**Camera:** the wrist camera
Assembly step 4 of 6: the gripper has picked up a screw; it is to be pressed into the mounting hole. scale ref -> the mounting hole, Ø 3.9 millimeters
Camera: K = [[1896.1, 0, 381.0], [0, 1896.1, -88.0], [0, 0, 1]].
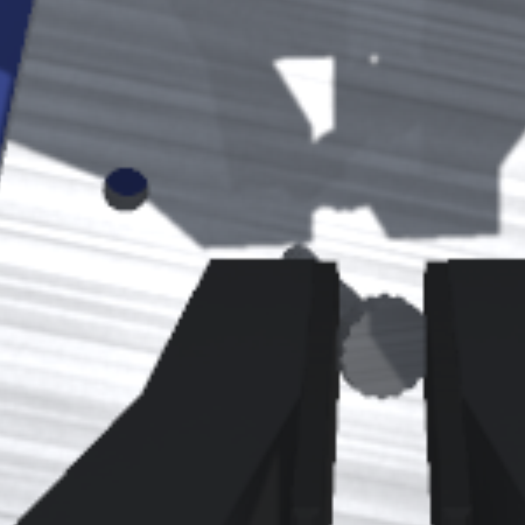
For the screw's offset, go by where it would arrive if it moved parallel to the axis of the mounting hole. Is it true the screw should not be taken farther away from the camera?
Yes
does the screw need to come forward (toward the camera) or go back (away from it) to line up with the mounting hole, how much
forward, 3.7 mm
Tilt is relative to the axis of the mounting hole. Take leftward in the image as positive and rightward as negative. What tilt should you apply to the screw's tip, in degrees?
-16°
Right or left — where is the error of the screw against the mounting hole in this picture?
Right
